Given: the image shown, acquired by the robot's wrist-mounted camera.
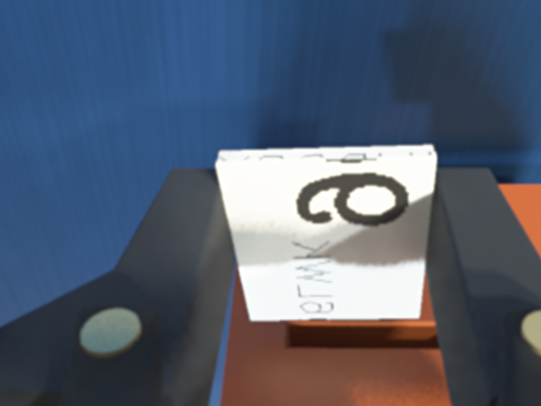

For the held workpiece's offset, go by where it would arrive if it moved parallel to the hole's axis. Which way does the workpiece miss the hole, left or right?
left
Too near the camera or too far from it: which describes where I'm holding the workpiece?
Too near the camera.
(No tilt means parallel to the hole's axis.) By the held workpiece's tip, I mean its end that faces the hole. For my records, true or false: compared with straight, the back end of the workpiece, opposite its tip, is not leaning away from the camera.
False
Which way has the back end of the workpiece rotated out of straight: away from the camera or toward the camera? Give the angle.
Away from the camera, 3°
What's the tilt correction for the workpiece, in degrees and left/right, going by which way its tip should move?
2° left
